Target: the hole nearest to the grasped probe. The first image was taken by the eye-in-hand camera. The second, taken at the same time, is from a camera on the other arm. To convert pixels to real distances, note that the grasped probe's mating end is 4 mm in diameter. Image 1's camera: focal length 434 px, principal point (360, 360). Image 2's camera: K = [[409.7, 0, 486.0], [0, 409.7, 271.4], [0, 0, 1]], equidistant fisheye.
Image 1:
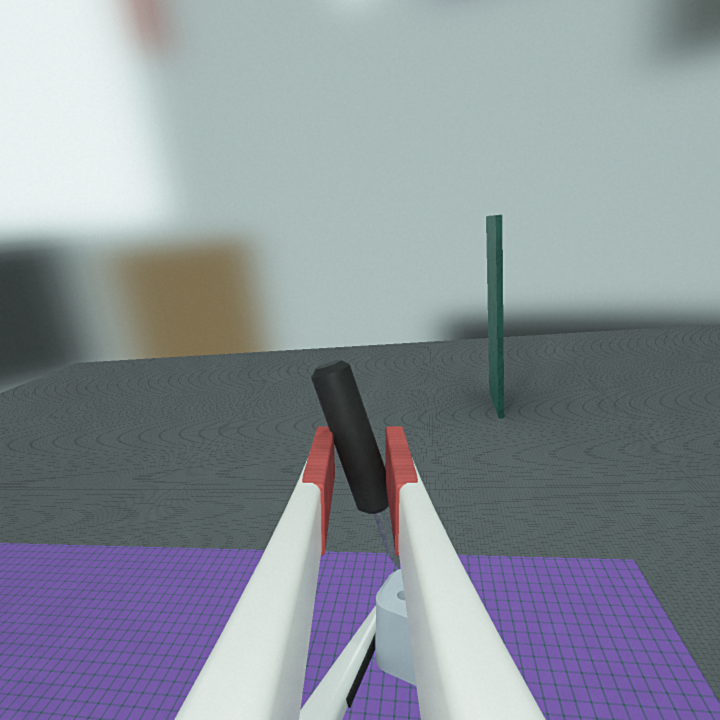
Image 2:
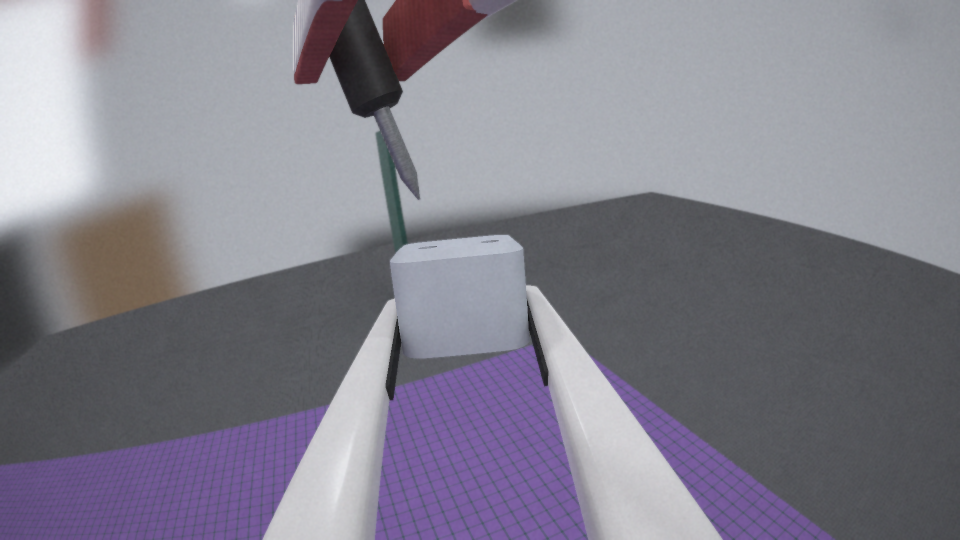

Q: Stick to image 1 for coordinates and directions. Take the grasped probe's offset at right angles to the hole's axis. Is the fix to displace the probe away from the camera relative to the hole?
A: Yes
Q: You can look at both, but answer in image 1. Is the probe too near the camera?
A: Yes
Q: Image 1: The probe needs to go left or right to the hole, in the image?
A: Right
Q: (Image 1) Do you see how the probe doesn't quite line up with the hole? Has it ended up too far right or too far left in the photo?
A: It's ended up too far left.
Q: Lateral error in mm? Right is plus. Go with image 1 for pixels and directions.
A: -1.6 mm
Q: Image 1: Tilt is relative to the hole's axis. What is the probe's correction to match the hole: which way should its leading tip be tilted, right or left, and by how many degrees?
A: Left, 18 degrees
